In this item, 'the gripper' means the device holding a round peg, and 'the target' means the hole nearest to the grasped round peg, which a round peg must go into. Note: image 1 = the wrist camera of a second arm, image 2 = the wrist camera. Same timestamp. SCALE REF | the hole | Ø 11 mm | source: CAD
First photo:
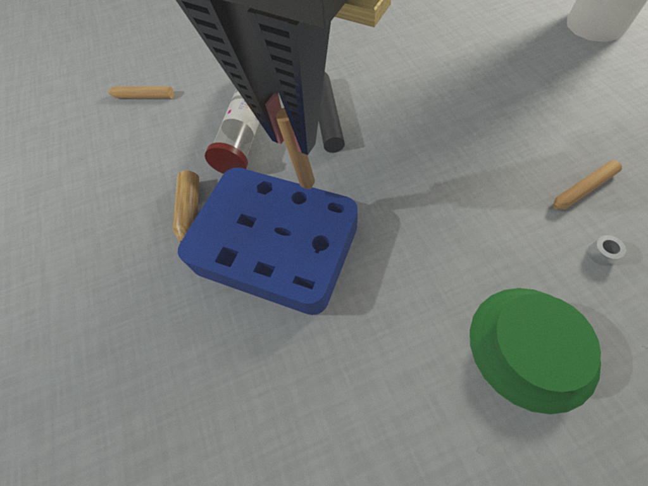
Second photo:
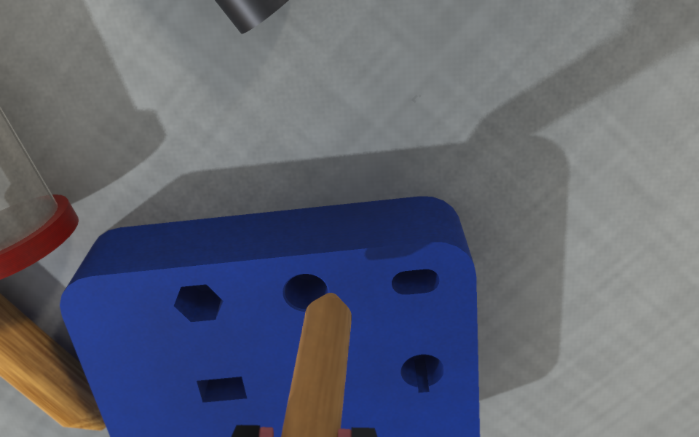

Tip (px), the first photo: (309, 187)
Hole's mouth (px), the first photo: (299, 197)
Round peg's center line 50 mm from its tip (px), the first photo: (291, 133)
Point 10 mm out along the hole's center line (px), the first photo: (297, 189)
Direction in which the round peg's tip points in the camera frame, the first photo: [0.15, 0.46, 0.88]
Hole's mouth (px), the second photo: (306, 292)
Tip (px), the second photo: (331, 299)
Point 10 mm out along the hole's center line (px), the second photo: (304, 317)
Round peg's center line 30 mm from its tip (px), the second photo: (317, 391)
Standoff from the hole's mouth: 9.4 mm
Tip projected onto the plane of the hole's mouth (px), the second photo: (331, 276)
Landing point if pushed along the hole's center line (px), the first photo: (310, 195)
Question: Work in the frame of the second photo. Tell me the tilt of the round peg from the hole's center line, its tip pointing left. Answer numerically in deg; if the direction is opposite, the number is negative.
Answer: -4
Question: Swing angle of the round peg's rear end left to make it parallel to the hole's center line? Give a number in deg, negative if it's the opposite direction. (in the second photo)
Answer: -4
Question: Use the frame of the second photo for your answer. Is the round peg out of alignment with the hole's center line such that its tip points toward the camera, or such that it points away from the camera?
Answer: Toward
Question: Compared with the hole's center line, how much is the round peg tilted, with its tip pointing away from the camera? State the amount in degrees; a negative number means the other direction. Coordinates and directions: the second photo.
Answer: -2
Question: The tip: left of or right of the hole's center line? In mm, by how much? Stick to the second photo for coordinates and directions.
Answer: Right, 6.2 mm
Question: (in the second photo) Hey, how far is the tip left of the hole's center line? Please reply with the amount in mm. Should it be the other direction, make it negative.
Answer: -6.2
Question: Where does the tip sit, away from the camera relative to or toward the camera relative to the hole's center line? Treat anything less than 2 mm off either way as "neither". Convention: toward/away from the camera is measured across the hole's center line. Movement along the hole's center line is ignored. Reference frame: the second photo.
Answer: Toward
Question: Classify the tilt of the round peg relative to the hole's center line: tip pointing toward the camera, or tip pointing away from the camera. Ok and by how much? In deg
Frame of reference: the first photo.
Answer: Toward, 1°
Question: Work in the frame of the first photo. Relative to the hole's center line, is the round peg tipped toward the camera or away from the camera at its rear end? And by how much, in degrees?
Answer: Away, 1°
